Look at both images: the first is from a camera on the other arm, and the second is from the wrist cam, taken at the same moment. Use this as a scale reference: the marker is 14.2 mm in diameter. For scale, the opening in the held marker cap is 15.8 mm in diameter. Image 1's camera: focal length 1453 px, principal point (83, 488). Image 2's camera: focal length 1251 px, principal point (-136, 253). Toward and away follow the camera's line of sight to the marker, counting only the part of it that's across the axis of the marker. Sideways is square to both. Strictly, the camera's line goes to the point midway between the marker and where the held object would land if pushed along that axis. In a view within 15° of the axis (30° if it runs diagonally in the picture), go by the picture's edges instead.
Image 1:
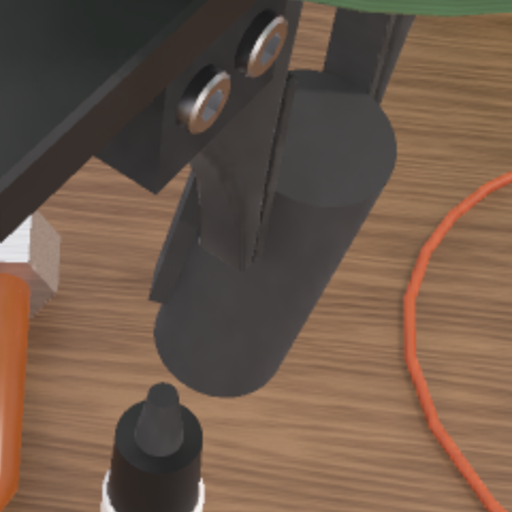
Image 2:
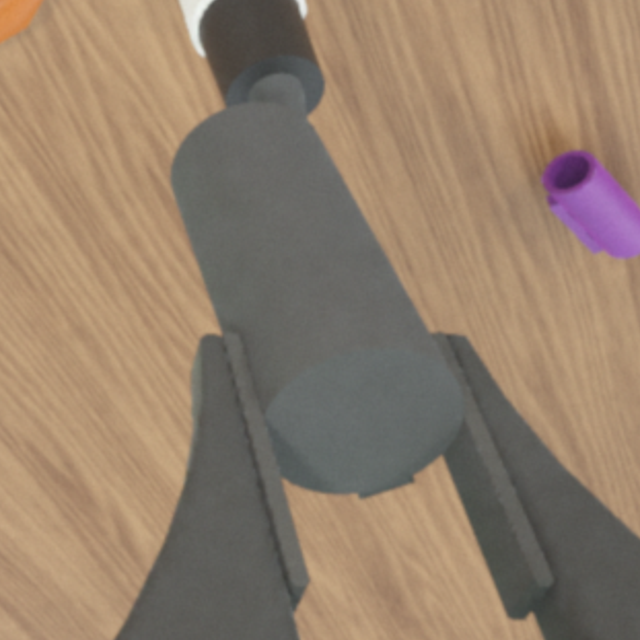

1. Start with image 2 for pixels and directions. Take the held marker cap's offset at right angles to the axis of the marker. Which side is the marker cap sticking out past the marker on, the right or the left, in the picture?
left

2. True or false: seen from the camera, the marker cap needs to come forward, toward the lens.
False

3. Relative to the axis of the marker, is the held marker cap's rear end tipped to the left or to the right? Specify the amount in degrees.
right, 4°

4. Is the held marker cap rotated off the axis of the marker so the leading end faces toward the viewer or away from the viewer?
away

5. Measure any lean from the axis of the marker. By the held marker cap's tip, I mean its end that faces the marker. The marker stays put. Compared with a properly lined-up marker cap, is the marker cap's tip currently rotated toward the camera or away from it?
The tip is rotated 9° away from the camera.

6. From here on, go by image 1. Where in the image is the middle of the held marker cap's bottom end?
(218, 339)

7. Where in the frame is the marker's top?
(163, 395)

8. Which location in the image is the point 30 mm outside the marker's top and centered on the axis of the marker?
(177, 260)

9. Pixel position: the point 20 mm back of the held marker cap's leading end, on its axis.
(256, 260)

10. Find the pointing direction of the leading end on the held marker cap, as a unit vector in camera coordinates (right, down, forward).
[-0.15, 0.40, 0.91]

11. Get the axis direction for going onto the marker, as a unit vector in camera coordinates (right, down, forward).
[-0.01, 0.49, 0.87]

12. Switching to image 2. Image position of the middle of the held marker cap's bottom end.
(245, 167)

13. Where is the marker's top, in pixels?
(294, 148)

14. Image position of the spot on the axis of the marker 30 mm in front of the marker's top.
(361, 327)

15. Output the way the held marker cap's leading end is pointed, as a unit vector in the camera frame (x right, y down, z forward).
[0.02, -0.58, 0.82]

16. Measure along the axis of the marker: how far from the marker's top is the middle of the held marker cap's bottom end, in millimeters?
6.7 mm

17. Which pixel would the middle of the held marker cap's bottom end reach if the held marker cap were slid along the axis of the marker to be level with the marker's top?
(234, 131)

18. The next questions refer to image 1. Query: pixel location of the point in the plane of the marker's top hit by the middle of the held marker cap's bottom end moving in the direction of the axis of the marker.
(214, 367)

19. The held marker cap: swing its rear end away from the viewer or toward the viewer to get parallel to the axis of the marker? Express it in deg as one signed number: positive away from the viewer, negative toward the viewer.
4

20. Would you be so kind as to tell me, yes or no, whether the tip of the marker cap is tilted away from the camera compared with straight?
Yes

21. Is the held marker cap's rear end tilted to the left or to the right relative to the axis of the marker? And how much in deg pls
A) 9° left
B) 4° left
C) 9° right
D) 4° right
C

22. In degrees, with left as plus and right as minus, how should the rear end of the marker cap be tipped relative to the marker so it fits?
+9°
